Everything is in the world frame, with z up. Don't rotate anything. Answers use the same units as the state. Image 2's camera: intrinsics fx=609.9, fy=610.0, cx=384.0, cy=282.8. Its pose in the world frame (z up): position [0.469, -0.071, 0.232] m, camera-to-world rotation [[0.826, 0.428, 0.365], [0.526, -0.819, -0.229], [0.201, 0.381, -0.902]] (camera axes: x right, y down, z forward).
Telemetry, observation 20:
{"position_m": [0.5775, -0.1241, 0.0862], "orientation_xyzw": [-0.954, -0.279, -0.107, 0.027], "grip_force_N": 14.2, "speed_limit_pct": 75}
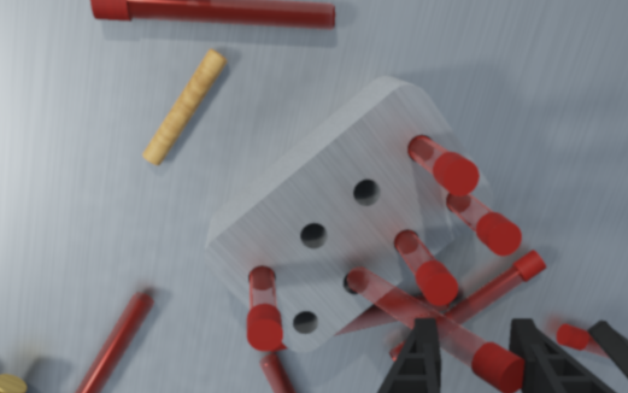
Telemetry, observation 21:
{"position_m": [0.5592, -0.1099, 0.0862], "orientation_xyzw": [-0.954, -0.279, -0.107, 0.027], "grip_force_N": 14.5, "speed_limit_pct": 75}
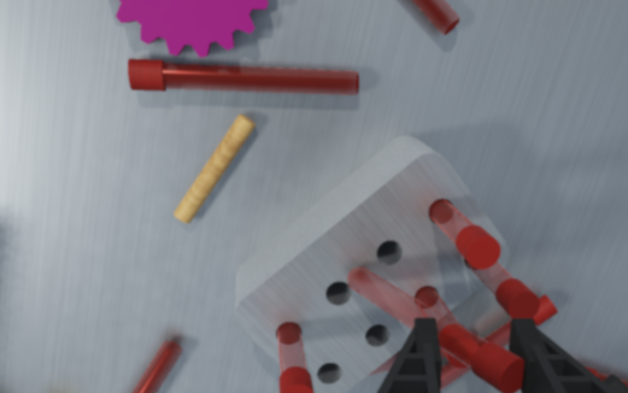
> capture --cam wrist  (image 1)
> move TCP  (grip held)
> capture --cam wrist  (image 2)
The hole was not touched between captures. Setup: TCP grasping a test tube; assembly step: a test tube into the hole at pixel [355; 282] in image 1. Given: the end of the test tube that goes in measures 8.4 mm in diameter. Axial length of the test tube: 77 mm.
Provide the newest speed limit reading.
75%

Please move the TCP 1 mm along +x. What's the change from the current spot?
[0.0010, 0.0000, 0.0000]

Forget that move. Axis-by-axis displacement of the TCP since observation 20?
[-0.0183, 0.0142, 0.0000]
